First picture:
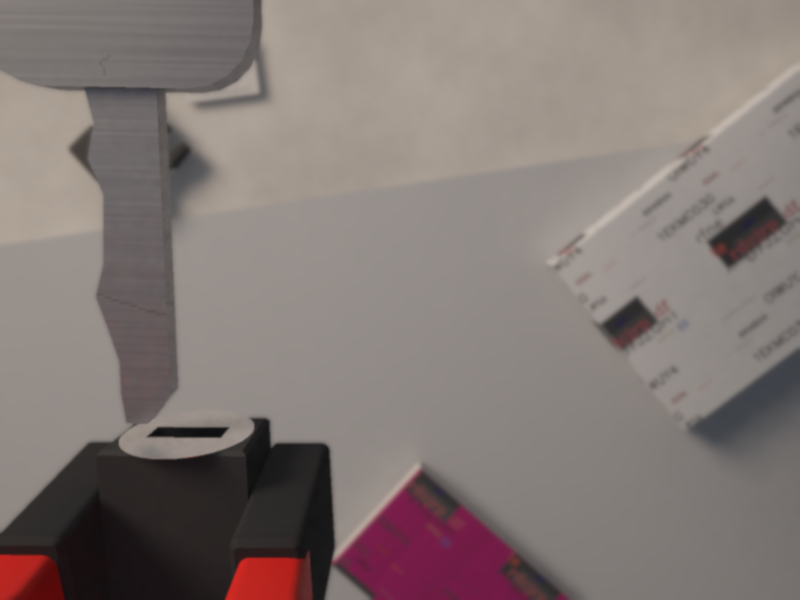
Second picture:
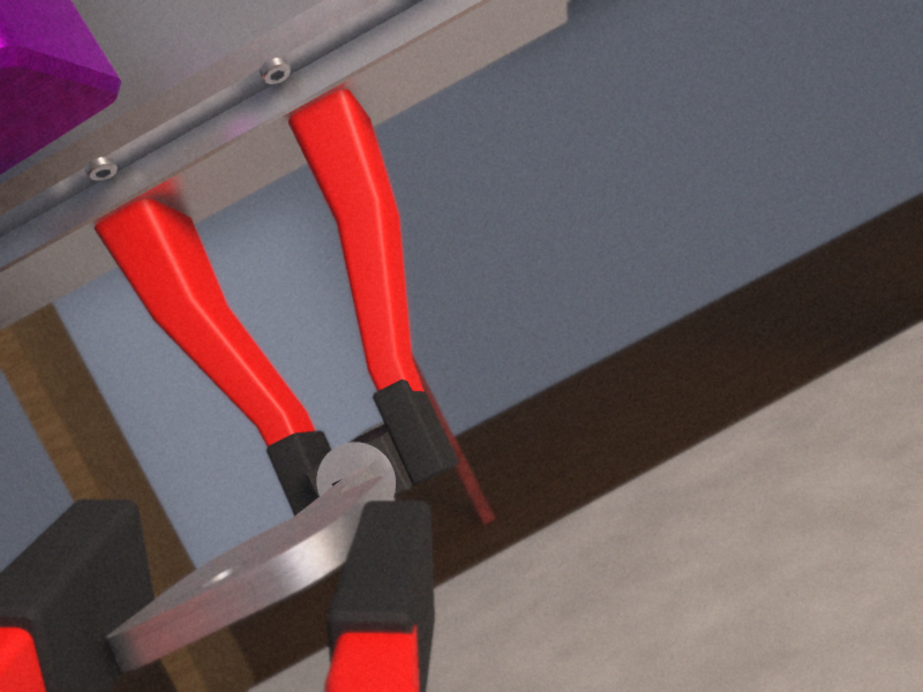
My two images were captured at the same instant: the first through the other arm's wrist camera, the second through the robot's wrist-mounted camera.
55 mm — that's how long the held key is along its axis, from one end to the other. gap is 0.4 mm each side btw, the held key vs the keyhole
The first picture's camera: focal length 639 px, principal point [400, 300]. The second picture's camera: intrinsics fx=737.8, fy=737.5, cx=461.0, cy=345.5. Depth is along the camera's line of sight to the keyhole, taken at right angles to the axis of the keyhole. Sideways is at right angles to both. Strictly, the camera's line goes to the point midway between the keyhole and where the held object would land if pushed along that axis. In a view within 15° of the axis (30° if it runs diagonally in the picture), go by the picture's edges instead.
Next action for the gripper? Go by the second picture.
Swing the held key's tail end 2° right, pivoting on its tip. Move the held key 3.3 mm left and 2.7 mm down in the image. Then guide it straight in.
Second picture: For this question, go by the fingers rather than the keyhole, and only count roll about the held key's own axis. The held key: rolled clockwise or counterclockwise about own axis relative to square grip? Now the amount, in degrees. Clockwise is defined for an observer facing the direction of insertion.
27° counterclockwise
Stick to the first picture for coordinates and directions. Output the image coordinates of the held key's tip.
[141, 419]
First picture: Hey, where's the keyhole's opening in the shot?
[188, 432]
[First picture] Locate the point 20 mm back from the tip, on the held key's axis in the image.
[130, 213]
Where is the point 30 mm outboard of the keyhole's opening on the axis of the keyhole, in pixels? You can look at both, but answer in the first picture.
[166, 120]
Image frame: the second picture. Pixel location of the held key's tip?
[374, 467]
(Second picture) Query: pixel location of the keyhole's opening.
[356, 482]
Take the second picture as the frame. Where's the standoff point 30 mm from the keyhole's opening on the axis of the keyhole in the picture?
[296, 541]
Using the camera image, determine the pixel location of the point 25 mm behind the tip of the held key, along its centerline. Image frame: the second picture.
[323, 511]
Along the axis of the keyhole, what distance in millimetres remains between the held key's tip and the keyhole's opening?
1.7 mm
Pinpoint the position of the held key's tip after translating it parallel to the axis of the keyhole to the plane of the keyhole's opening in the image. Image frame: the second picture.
[376, 465]
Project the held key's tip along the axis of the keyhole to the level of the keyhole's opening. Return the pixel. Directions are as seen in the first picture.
[142, 436]
